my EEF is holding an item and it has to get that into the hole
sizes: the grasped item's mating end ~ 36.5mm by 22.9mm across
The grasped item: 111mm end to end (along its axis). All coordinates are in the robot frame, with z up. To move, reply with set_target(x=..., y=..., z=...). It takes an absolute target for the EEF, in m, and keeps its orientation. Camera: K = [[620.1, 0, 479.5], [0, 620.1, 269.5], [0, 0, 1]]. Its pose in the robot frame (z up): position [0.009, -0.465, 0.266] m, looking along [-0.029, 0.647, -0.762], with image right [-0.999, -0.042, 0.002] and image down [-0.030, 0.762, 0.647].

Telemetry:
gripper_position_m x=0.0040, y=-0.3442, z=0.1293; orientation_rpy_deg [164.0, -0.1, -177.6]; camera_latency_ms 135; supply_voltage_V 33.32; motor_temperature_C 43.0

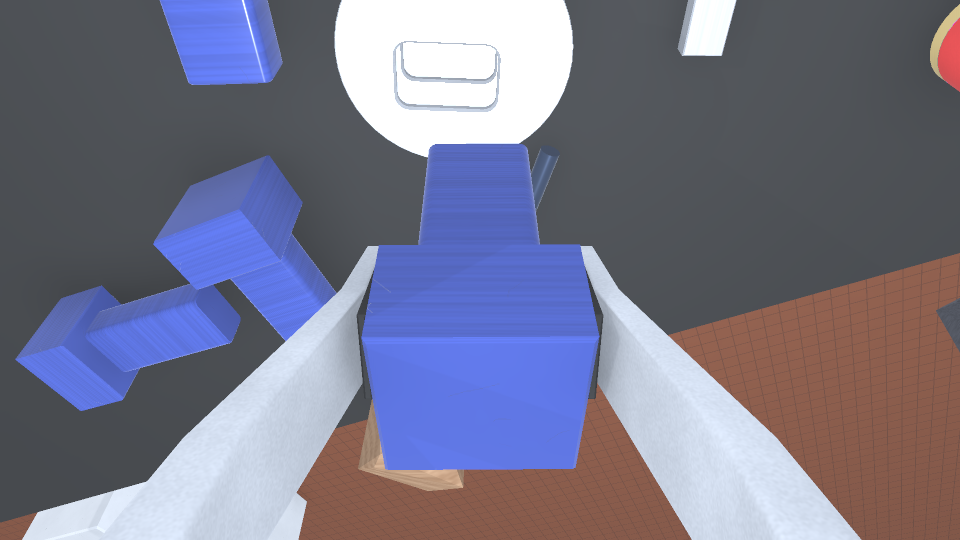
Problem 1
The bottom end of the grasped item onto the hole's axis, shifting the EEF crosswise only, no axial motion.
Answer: set_target(x=0.0173, y=-0.3657, z=0.1293)
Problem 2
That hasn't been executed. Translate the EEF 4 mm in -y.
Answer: set_target(x=0.0040, y=-0.3482, z=0.1293)
